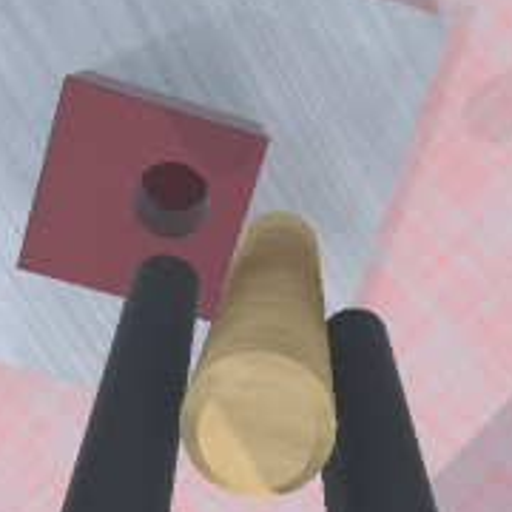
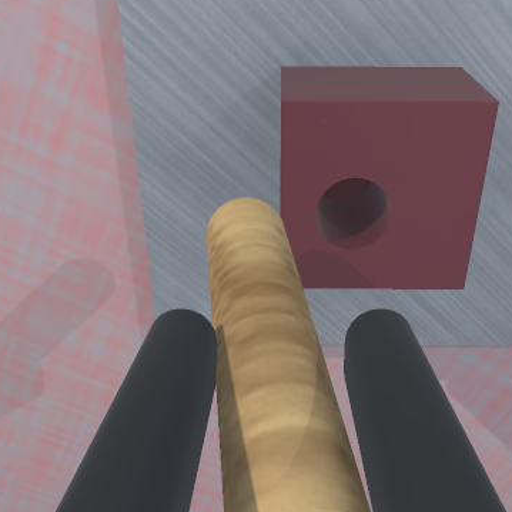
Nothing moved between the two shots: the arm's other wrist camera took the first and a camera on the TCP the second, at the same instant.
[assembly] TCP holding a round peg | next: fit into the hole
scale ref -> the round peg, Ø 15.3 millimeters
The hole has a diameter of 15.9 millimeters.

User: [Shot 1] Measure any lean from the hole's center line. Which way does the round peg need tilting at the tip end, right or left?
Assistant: Left
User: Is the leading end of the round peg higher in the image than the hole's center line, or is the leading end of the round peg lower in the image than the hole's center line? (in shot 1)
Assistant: lower
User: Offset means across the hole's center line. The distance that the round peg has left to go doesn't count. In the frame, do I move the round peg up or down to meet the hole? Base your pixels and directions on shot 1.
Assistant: up
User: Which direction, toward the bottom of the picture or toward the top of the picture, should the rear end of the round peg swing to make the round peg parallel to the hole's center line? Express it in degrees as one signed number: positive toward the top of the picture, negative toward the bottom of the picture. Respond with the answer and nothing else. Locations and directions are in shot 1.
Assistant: -2
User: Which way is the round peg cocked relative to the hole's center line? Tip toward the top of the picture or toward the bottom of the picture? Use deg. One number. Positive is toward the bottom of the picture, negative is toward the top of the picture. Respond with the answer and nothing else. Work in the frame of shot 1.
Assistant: 2
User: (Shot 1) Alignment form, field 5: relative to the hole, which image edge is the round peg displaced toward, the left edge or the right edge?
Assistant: Right edge
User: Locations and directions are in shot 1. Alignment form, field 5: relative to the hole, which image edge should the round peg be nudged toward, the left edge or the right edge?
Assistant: Left edge
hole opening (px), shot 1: [171, 200]
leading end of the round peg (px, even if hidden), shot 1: [279, 248]
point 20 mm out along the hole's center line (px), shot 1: [166, 221]
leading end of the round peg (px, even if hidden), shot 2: [245, 231]
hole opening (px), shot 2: [353, 214]
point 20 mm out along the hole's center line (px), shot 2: [362, 255]
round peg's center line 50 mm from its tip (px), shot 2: [271, 377]
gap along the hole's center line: 11.0 mm
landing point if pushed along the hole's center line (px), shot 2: [247, 210]
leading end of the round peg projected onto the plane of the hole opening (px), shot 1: [274, 235]
